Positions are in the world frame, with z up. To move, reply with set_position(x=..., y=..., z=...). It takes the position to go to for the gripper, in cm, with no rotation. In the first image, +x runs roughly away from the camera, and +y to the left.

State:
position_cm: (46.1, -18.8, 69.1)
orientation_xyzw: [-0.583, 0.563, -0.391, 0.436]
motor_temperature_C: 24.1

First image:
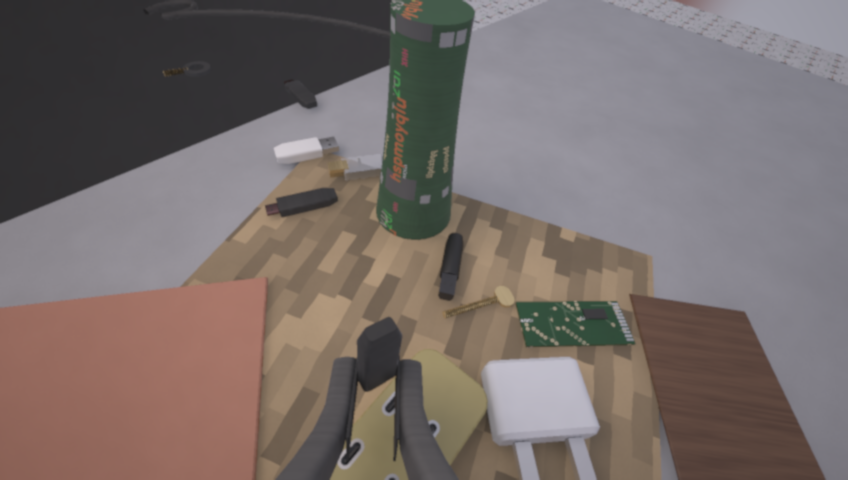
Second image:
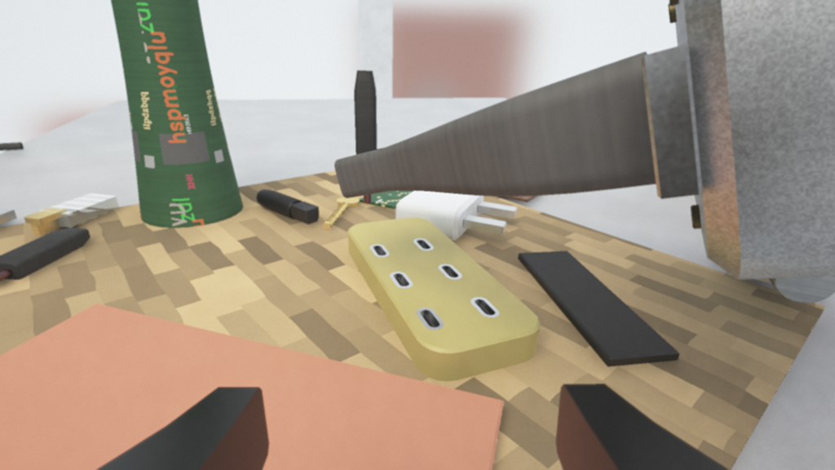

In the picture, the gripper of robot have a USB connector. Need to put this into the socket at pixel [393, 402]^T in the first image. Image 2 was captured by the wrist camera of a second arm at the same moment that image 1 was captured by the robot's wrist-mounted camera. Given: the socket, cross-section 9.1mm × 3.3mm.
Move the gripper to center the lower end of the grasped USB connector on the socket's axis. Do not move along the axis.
set_position(x=46.1, y=-19.5, z=69.1)
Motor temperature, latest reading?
24.1 C
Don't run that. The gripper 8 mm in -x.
set_position(x=45.3, y=-18.8, z=69.1)
